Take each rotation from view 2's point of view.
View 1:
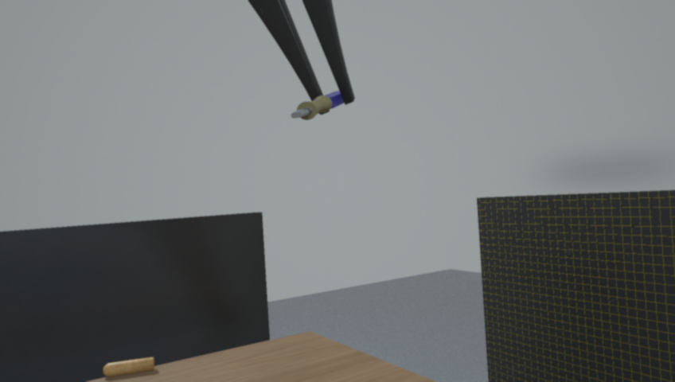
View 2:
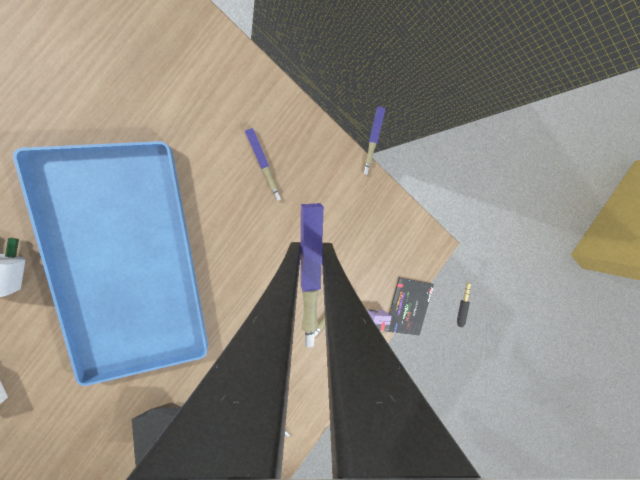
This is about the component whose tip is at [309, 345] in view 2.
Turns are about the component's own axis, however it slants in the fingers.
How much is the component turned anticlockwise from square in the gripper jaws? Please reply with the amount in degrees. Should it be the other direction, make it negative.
+15

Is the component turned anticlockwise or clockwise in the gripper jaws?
Anticlockwise
